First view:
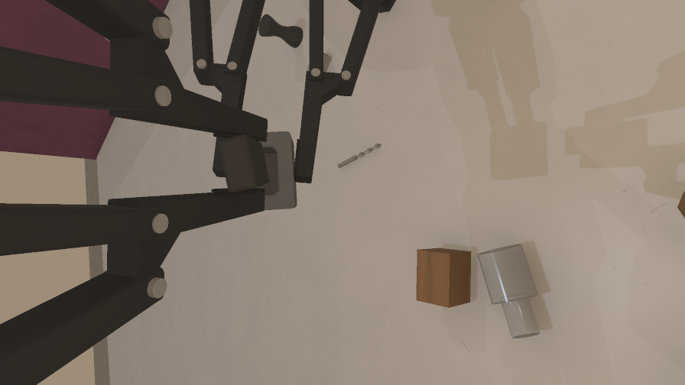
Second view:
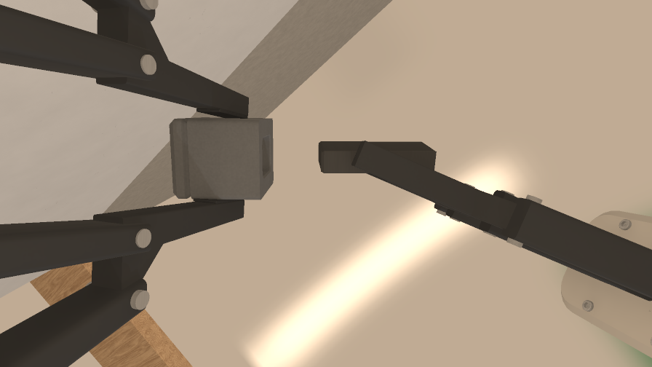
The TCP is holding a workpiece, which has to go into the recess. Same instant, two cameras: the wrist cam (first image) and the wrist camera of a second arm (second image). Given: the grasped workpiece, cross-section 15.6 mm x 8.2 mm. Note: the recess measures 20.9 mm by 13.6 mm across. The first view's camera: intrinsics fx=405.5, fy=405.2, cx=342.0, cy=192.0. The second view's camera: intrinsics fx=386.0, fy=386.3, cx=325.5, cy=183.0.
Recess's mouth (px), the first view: [262, 171]
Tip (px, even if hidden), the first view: [255, 164]
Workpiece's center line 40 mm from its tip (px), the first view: [237, 163]
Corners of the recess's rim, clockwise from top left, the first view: [244, 148], [276, 146], [279, 194], [247, 196]
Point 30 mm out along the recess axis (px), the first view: [251, 164]
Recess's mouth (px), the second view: [267, 155]
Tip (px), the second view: [319, 156]
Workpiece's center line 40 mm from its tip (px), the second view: [425, 156]
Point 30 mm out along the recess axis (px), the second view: [348, 156]
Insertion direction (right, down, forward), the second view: [-1.00, -0.01, 0.00]
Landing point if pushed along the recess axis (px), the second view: [266, 155]
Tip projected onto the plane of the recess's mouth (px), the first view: [261, 168]
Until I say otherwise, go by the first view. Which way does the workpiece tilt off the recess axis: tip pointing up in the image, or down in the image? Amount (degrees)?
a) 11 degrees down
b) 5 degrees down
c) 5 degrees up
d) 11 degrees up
c
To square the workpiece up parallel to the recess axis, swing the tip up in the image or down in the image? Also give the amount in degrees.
Down, 5 degrees
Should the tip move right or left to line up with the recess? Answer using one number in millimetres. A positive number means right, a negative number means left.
0.1
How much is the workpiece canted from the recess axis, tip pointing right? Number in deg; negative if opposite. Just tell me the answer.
-1
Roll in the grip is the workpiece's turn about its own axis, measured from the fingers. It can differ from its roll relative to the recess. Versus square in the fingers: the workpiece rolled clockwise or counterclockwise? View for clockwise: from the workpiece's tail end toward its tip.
Counterclockwise
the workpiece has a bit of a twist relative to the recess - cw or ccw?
ccw
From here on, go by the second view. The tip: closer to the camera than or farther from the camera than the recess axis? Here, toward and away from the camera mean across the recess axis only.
Closer
